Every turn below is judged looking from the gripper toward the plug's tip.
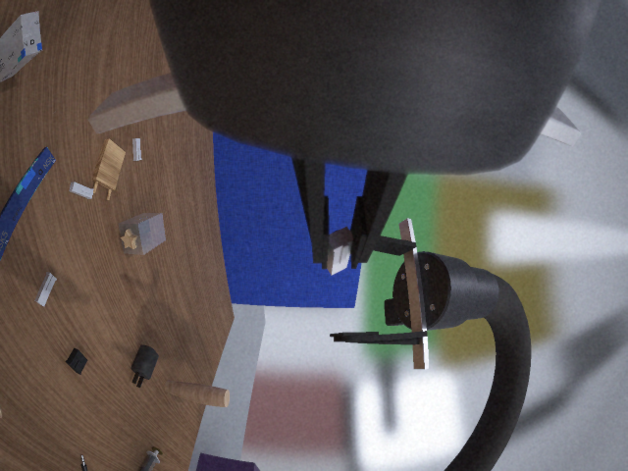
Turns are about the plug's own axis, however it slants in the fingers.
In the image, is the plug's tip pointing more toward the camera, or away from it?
Away
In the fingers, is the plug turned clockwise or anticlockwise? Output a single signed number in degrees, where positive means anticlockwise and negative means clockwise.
29
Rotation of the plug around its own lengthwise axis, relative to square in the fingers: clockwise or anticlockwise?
Anticlockwise
